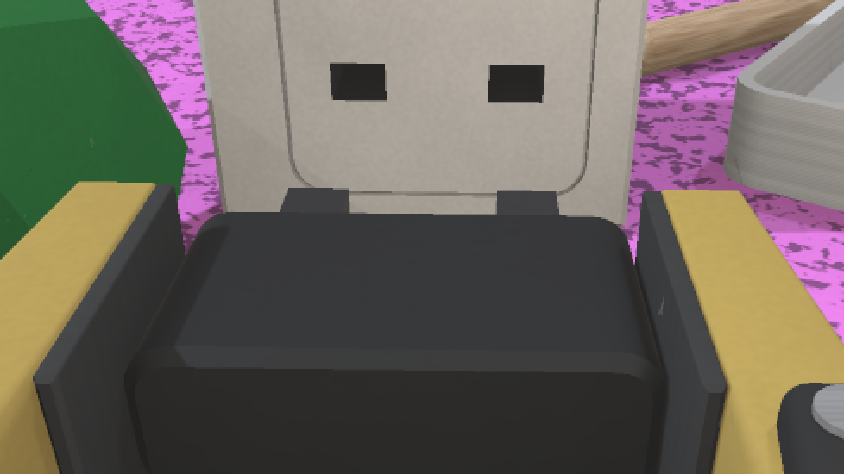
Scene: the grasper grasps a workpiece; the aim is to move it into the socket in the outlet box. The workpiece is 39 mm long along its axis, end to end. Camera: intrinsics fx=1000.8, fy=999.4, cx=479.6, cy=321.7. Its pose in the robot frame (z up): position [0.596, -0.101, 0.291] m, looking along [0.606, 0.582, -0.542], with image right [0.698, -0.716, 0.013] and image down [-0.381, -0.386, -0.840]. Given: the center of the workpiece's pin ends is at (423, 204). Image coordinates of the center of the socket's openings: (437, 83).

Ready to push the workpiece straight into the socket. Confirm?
Yes. It's lined up and straight, so push it straight in.

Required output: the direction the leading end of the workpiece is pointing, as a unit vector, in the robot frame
[0.72, 0.70, -0.01]

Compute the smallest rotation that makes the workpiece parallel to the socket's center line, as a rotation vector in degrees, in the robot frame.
[0, 0, 0]

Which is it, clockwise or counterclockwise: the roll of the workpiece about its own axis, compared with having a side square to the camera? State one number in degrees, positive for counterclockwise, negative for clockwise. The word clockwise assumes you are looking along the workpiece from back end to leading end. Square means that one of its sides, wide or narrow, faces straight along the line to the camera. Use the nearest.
7

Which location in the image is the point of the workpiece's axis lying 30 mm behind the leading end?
(404, 365)

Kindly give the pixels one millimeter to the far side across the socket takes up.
6.9

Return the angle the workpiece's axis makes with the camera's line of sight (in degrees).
26 degrees

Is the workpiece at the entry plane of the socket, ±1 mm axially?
No

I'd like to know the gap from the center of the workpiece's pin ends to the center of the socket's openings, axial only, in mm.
38 mm

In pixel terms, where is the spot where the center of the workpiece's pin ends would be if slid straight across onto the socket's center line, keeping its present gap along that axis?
(423, 205)

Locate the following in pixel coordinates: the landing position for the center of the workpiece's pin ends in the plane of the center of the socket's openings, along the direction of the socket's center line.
(437, 82)
